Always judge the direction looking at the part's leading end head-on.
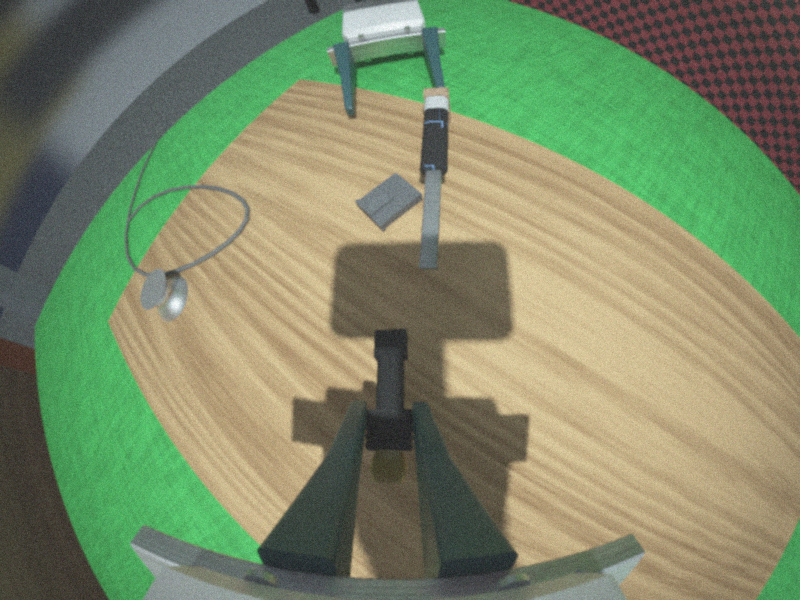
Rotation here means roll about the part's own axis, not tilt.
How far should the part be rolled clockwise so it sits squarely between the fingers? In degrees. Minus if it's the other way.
-11
